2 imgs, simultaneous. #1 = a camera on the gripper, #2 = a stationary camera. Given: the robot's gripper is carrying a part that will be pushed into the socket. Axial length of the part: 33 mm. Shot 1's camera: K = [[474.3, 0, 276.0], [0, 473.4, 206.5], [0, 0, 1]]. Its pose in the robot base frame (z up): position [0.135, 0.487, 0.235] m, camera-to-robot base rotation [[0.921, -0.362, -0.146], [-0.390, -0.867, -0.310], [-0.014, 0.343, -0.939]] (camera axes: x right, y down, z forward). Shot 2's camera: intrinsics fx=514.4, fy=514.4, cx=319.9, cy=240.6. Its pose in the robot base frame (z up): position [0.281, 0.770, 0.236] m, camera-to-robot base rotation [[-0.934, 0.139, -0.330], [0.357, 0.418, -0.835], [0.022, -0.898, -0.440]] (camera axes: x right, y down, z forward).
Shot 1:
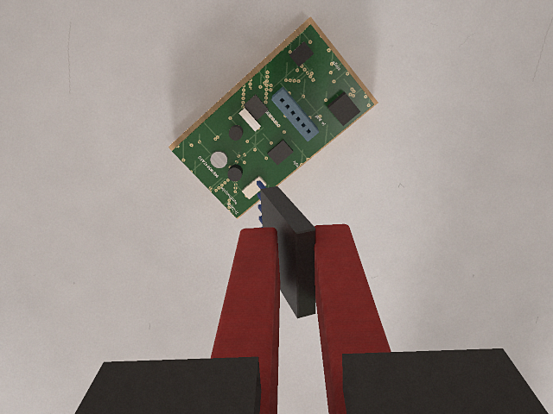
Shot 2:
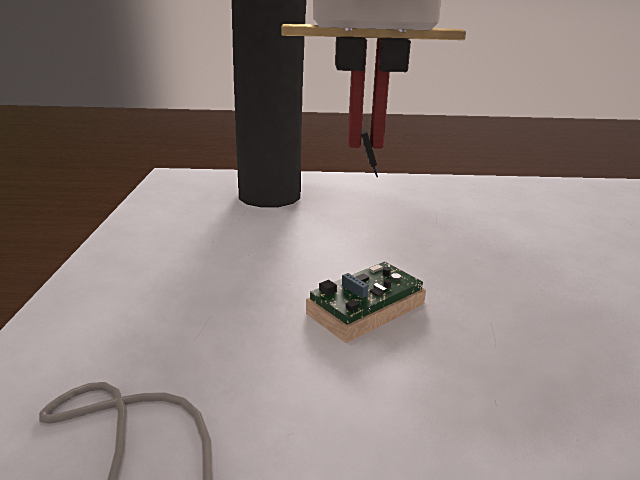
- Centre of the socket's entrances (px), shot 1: (295, 115)
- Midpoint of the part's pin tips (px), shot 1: (260, 211)
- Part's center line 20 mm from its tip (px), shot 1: (285, 246)
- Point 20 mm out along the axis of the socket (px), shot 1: (296, 124)
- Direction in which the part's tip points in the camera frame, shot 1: [-0.33, -0.40, 0.86]
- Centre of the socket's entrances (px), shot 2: (355, 279)
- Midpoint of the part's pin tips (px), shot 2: (376, 174)
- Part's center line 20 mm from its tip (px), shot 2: (368, 148)
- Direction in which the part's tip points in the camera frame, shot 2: [0.32, 0.89, 0.33]
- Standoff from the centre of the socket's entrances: 82 mm
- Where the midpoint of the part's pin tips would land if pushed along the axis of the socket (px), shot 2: (369, 272)
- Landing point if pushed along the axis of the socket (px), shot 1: (268, 145)
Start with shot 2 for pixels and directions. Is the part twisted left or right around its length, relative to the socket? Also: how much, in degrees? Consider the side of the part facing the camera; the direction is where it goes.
Left, 38°
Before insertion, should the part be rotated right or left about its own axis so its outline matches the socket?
Right
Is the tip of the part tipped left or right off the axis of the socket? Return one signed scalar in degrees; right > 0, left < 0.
+20
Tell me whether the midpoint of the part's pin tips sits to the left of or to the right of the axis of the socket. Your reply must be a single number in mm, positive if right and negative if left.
+11
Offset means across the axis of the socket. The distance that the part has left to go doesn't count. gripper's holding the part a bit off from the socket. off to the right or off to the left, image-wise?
to the right
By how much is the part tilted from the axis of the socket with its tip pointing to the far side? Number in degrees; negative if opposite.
-4
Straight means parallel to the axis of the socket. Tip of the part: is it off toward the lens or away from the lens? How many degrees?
Toward the lens, 4°
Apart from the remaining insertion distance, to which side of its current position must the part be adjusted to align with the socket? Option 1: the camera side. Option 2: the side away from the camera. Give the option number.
1
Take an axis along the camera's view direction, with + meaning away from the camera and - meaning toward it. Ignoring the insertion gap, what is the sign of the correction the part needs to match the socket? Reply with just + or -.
-
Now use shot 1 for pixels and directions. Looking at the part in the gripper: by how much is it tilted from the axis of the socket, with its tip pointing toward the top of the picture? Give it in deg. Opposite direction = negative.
+5
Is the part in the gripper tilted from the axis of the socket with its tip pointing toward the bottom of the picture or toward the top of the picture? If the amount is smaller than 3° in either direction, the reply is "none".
Up
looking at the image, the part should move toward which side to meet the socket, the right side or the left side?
the right side
